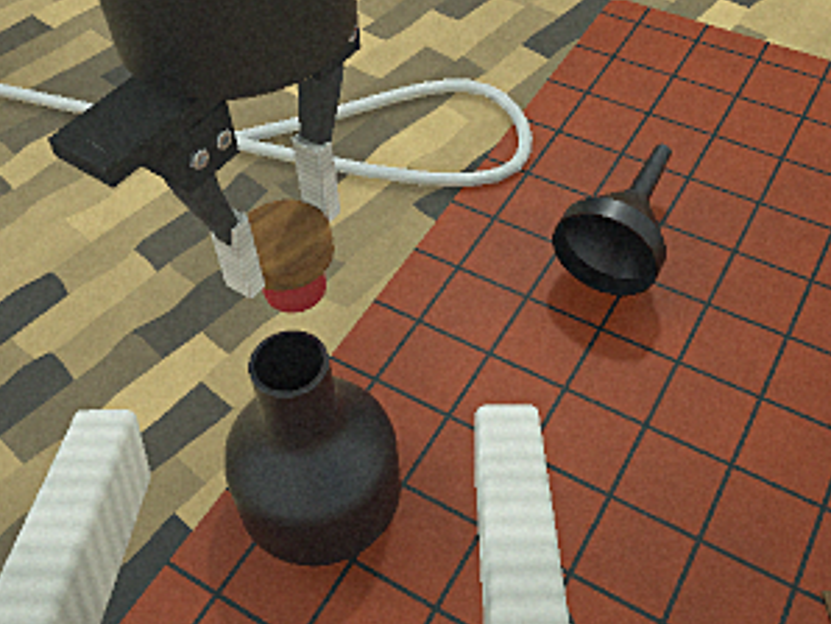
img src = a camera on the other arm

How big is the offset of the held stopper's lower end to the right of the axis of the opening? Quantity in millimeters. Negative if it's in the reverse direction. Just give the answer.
7.3
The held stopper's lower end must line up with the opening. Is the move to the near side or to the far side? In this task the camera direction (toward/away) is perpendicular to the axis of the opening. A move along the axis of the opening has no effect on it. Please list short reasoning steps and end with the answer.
Lower end at (295, 287), opening at (288, 362)
Gap along the axis ≈ 7.6 mm
Pushed straight in, it lands at (298, 302)
Its miss has a component of 55.7 px to the far side
Scale that way ≈ 2.5 px/mm
Offset = 55.7 / 2.5 = 22.3 mm
Final answer: Near side
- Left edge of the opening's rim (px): (254, 370)
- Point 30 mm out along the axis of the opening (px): (273, 302)
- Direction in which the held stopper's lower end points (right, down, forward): [0.06, 0.62, 0.78]
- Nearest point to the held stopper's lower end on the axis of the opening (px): (285, 347)
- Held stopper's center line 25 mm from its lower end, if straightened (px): (284, 235)
